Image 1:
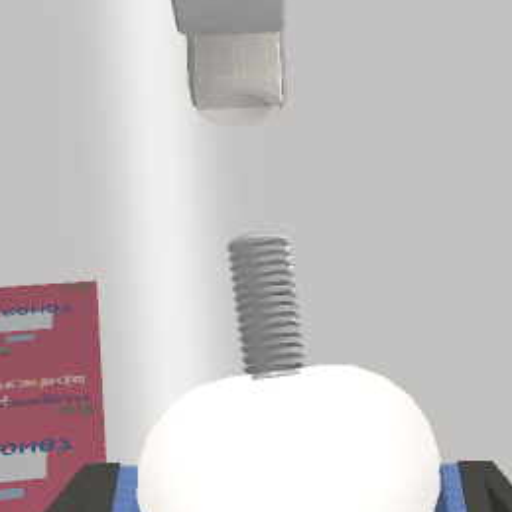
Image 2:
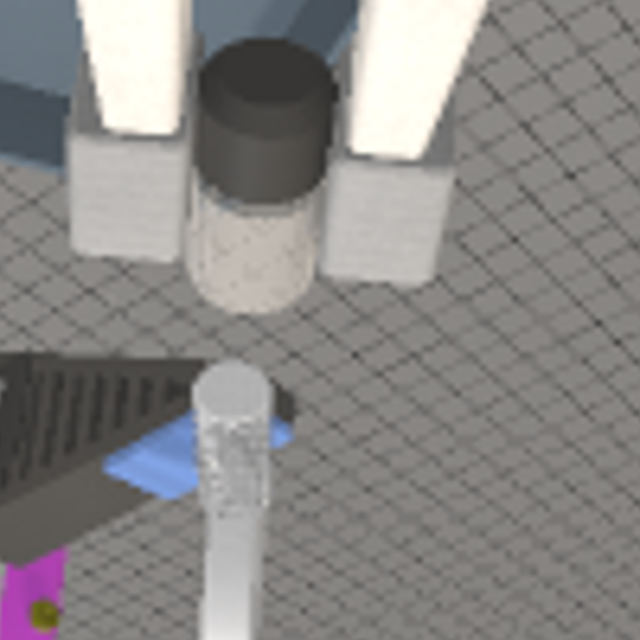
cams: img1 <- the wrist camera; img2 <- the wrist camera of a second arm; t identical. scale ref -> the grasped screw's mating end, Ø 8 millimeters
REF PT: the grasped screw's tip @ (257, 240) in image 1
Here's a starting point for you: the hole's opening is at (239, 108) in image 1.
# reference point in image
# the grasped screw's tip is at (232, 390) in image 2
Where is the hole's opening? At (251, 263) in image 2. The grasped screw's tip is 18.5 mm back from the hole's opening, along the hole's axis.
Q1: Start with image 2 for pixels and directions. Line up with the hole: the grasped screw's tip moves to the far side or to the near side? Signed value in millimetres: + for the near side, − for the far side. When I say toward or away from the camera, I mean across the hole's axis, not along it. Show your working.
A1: Image 2: tip at (232, 390), hole at (251, 263)
Image 1: tip at (257, 240), hole at (239, 108)
Let g be the gap along the axis, d the offset away from image 2's camera, and s the offset to the right in image 2
s ≈ -0.6 mm
In image 2 it looks 12.5 mm out along the axis: 0.61 g - 0.79 d = 12.5
In image 1 it looks 16.3 mm out along the axis: 0.9 g + 0.01 d + 0.44 s = 16.3
Solving: g = 18.4 mm, d = -1.6 mm
Answer: -1.6
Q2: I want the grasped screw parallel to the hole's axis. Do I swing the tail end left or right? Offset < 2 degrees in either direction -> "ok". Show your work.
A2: Tip at (232, 390)
30 mm back along its center line: (237, 556)
If it were straight, that would be at (220, 537)
The difference has a component of 18.7 px right
At about 8.97 px/mm, that's 18.7 / 8.97 = 2.1 mm
Its tail end leans asin(2.1 / 30) = 4° that way, so its tip points left
Answer: left
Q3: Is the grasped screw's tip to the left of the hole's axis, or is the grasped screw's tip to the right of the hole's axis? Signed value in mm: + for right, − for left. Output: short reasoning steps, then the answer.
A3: Tip at (232, 390), hole at (251, 263)
Gap along the axis ≈ 18.5 mm
Pushed straight in, it lands at (242, 276)
Its miss has a component of 7.2 px left
Scale that way ≈ 11.21 px/mm
Offset = 7.2 / 11.21 = 0.6 mm
Answer: -0.6
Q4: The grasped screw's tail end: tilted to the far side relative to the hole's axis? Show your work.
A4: Tip at (232, 390)
30 mm back along its center line: (237, 556)
If it were straight, that would be at (220, 537)
The difference has a component of 18.7 px to the near side
At about 7.89 px/mm, that's 18.7 / 7.89 = 2.4 mm
Its tail end leans asin(2.4 / 30) = 5° that way, so its tip points to the far side
Answer: no
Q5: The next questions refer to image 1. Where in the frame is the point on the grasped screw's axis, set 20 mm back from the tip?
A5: (278, 399)
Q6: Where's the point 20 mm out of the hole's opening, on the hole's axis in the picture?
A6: (246, 253)
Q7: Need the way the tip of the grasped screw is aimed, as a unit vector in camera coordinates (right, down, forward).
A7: [-0.13, -0.97, 0.19]
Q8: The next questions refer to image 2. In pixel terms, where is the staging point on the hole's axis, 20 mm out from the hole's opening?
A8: (239, 386)
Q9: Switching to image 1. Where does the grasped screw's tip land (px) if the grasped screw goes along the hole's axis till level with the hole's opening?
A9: (251, 105)
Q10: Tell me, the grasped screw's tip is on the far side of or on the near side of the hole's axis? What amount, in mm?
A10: 0.7 mm to the near side
